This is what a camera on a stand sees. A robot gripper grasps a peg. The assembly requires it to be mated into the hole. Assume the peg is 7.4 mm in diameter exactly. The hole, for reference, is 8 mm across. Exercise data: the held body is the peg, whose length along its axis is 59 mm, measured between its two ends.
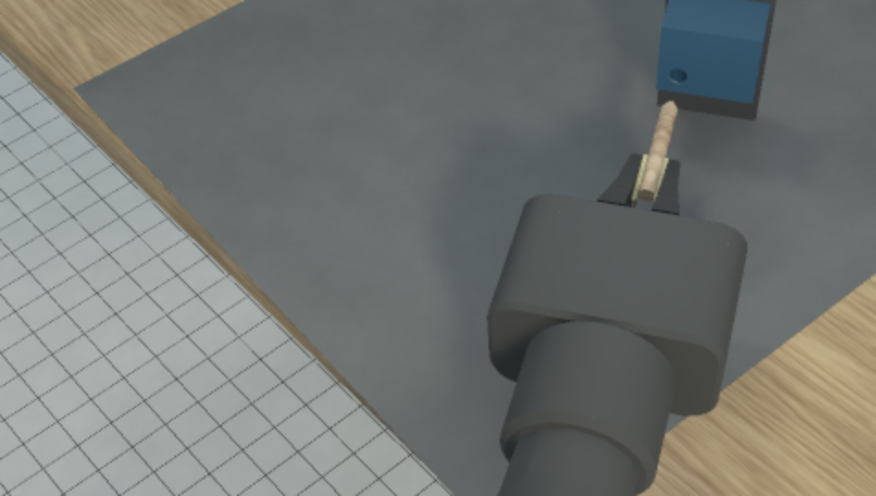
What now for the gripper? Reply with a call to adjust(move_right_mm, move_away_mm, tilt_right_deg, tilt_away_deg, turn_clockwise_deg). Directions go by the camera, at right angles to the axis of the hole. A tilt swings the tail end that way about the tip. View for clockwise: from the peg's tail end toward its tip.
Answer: adjust(-0.1, 0.1, 0, 0, 0)
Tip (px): (671, 103)
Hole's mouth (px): (678, 76)
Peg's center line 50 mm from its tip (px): (650, 180)
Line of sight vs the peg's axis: 43°
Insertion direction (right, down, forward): [0.26, -0.77, 0.58]
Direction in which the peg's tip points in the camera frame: [0.26, -0.77, 0.58]
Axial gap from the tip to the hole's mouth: 0.0187 m
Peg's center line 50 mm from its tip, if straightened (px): (650, 180)
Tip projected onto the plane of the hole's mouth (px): (678, 75)
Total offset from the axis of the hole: 0.0001 m
